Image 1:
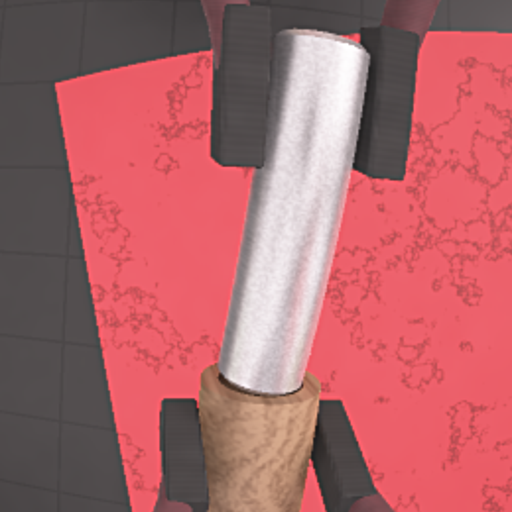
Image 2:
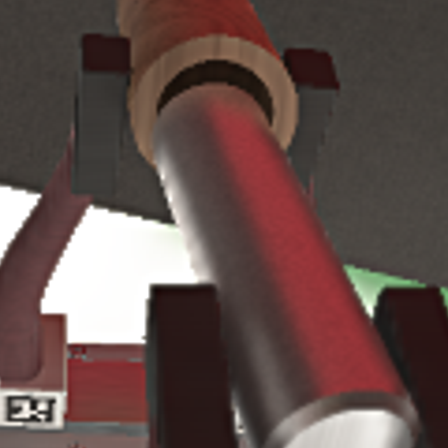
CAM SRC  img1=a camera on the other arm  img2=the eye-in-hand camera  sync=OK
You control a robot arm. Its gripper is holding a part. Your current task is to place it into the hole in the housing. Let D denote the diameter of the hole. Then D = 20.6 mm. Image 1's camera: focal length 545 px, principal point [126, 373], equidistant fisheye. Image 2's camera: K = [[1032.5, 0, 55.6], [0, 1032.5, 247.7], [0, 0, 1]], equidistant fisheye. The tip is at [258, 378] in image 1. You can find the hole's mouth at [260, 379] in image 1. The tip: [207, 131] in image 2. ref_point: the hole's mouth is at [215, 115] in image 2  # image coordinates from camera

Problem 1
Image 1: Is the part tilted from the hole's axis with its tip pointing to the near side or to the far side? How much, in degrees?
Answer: 3 degrees to the far side
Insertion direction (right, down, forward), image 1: [0.00, 0.93, 0.37]

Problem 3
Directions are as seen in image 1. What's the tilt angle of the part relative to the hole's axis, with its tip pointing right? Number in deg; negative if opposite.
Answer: -8

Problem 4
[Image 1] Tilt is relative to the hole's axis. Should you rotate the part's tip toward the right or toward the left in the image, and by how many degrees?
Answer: Toward the right, 8°
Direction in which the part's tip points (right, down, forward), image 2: [-0.09, -0.59, 0.80]
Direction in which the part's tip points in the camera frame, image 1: [-0.11, 0.89, 0.45]
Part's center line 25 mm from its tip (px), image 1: [281, 275]

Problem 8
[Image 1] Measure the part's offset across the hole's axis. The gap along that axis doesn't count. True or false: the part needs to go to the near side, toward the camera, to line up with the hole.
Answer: False
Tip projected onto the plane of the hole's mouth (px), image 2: [206, 128]
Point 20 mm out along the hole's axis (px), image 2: [231, 166]
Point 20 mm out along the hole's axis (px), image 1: [267, 297]
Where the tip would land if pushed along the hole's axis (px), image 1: [258, 383]

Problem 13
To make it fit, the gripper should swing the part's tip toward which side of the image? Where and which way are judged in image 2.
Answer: Right

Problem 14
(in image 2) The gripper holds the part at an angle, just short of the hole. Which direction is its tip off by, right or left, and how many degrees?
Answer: Left, 4 degrees
